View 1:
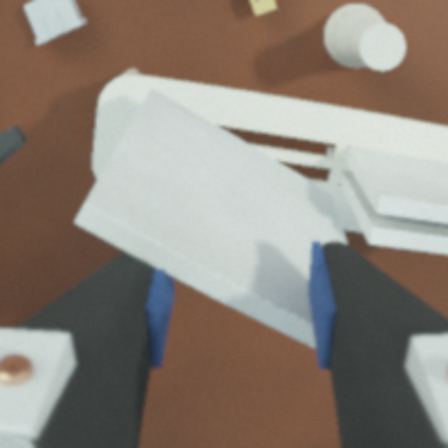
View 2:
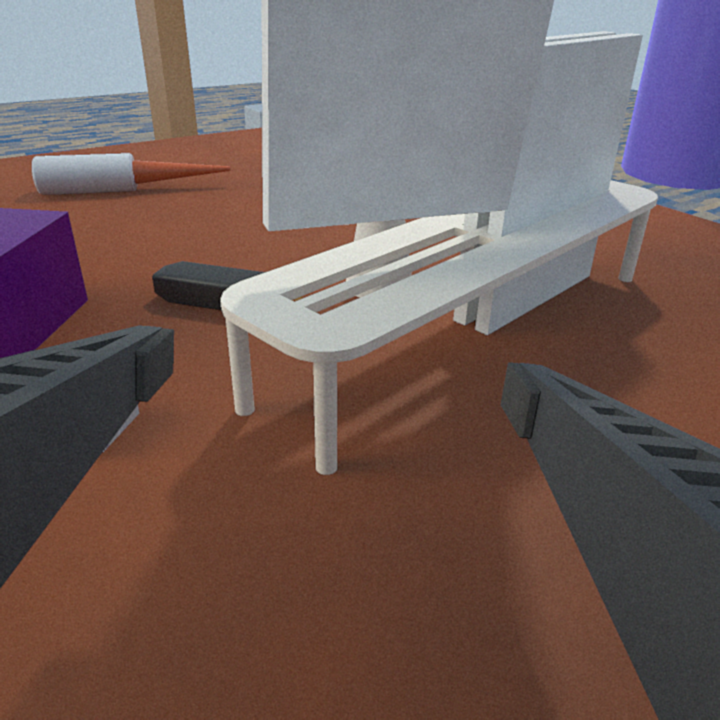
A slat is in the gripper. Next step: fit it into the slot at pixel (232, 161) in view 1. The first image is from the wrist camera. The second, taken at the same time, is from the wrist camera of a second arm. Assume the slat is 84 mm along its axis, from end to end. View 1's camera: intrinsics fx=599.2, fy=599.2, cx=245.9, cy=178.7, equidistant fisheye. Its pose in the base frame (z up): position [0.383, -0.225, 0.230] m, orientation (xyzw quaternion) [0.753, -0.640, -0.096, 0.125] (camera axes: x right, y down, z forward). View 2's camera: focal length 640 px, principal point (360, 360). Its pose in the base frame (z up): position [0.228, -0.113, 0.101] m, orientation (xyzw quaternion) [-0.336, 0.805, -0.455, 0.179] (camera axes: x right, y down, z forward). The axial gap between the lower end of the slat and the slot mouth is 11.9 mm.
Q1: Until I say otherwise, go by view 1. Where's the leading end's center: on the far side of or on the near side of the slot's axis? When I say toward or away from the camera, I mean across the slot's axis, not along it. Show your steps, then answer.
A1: View 1: leading end at (240, 147), slot at (232, 161)
View 2: leading end at (392, 216), slot at (410, 269)
Let g be the gap along the axis, d the offset away from view 1's camera, and s the offset to the right in view 1
s ≈ 2.6 mm
In view 1 it looks -4.3 mm out along the axis: 0.28 g + 0.96 d - 0.02 s = -4.3
In view 2 it looks 13.4 mm out along the axis: 0.92 g - 0.2 d + 0.34 s = 13.4
Solving: g = 11.9 mm, d = -7.9 mm
Final answer: Near side

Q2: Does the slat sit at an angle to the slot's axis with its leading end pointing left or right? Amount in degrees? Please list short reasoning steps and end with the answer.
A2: Leading end at (240, 147)
50 mm back along its center line: (239, 219)
If it were straight, that would be at (241, 202)
The difference has a component of 2.6 px left
At about 4.17 px/mm, that's 2.6 / 4.17 = 0.6 mm
Its back end leans asin(0.6 / 50) = 1° that way, so its leading end points right
Final answer: Right, 1 deg

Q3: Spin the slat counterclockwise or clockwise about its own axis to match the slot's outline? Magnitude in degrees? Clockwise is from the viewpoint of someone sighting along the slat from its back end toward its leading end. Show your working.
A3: Across its leading end, its midline runs from (148, 93) to (327, 199)
Matched to the slot, that would run from (135, 131) to (344, 164)
So it's rolled about 23° clockwise
Final answer: Counterclockwise, 23 deg

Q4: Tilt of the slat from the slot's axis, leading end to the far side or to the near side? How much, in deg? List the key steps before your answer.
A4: If it were straight, the slat would be seen about 15° from end-on
It's seen about 20° from end-on
Its back end leans 20 - 15 = 5° to the far side, so its leading end points to the near side
Final answer: Near side, 5 deg

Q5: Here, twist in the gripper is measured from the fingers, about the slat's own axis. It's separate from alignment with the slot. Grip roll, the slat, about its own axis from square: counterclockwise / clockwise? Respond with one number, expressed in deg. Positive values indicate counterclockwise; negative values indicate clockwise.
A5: -32

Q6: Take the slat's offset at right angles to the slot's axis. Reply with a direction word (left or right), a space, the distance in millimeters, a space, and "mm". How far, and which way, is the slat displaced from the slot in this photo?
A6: right 2.6 mm

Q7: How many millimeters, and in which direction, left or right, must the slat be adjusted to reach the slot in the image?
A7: 2.6 mm, left

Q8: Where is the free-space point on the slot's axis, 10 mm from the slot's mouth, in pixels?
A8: (232, 169)

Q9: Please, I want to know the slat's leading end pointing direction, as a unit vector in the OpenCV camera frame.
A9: [0.00, -0.39, 0.92]

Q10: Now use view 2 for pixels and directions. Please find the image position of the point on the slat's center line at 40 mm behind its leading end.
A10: (412, 48)

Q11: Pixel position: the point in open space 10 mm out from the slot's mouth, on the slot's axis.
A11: (412, 232)

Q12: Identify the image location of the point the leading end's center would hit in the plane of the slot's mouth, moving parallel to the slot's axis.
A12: (390, 259)

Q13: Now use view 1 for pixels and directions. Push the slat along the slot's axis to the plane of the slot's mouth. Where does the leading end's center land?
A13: (240, 138)

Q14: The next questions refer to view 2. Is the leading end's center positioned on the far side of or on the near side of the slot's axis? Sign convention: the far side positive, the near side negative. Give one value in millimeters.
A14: 6.3
